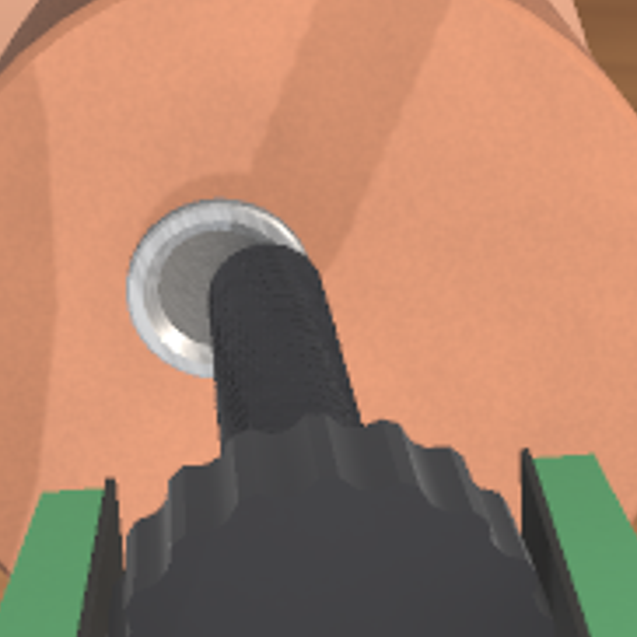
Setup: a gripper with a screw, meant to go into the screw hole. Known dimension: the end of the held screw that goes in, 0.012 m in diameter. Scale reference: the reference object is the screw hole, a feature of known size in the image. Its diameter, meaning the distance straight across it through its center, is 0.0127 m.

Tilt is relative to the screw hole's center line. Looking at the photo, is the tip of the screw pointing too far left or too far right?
It's pointing too far left.
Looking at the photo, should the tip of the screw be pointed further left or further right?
It should be pointed further right.
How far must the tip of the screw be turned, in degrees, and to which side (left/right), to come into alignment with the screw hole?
4 degrees, right
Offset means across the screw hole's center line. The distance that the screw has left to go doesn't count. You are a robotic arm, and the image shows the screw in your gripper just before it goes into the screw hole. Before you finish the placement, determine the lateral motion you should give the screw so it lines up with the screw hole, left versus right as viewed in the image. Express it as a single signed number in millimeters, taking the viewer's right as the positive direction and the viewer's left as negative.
-4.6 mm
